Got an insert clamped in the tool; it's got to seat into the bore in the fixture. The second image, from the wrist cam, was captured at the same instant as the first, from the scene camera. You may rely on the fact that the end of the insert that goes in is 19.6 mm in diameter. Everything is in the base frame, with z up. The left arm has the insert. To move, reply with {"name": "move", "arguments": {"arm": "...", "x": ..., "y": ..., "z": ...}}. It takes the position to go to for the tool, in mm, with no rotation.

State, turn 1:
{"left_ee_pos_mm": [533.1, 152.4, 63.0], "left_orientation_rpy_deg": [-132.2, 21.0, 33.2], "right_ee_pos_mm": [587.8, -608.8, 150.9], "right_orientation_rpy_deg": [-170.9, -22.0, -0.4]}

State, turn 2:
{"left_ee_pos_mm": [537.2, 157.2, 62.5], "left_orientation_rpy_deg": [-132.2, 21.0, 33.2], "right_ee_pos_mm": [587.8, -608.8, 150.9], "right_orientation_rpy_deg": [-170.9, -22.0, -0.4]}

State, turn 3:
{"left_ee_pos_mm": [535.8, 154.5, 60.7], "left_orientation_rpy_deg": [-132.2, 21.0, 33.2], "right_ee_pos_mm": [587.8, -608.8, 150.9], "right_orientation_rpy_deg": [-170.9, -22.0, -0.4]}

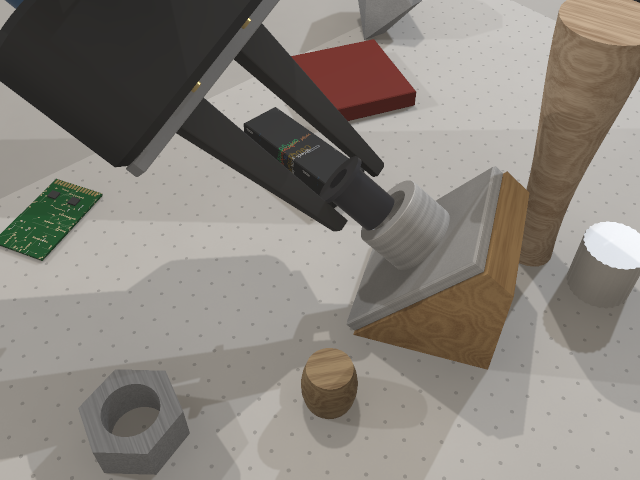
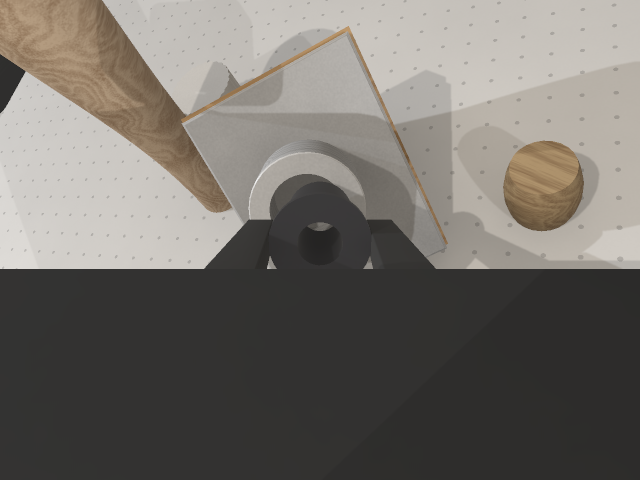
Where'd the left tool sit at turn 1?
[533.1, 152.4, 63.0]

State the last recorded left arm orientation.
[-132.2, 21.0, 33.2]
